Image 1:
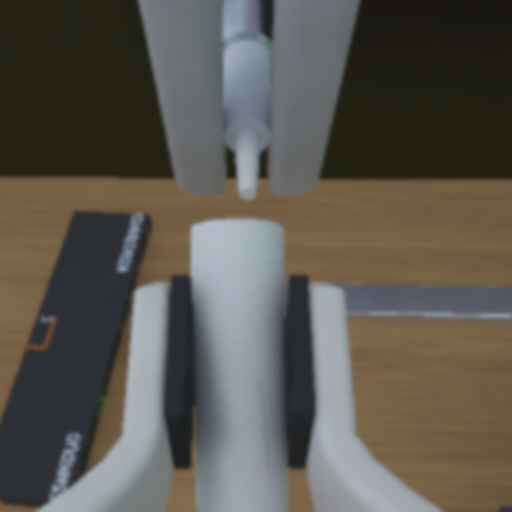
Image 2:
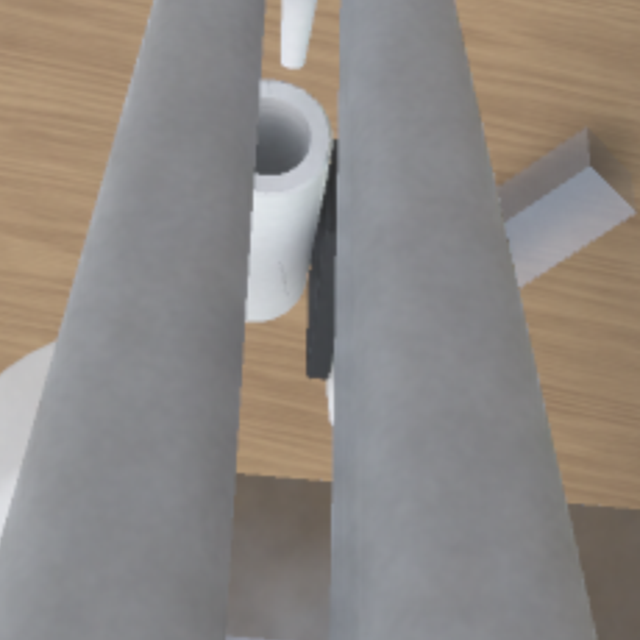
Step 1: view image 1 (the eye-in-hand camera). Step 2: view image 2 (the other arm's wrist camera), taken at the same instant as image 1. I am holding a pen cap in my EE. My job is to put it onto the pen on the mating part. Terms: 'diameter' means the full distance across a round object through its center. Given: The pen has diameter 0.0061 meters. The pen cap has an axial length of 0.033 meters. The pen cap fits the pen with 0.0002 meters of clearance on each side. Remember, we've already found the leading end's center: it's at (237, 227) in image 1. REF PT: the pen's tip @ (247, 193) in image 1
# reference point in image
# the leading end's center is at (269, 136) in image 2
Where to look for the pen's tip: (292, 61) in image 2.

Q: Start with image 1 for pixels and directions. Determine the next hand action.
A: Swing the pen cap's tail end 33° nearer to the camera, pivoting on its leading end. Shift the pen cap 1.2 mm to the right and 1.3 mm further from the camera. Then push it straight on.
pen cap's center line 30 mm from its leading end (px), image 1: (242, 508)
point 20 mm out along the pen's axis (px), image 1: (248, 342)
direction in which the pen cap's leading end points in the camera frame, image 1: [-0.02, -1.00, -0.02]
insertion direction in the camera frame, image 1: [0.00, -0.86, 0.52]
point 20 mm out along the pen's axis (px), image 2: (268, 268)
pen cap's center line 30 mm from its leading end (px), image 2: (255, 260)
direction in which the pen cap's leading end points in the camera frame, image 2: [0.03, -0.42, -0.91]
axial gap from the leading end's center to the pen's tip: 6.1 mm
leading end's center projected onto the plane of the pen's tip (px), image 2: (276, 69)
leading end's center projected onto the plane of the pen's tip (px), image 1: (237, 185)
